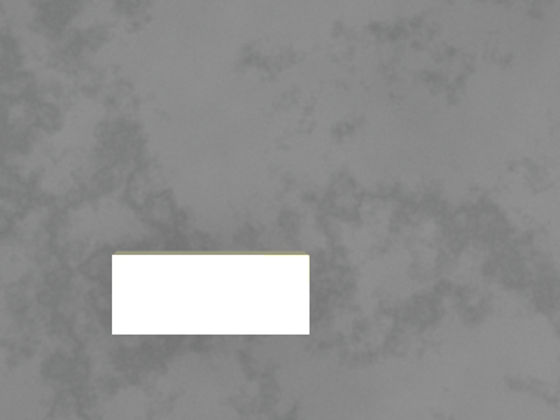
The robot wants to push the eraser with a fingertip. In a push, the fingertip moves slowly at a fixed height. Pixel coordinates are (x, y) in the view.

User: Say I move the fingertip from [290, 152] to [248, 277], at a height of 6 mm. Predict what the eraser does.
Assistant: It slides, and turns clockwise by about 20° (seen from above).
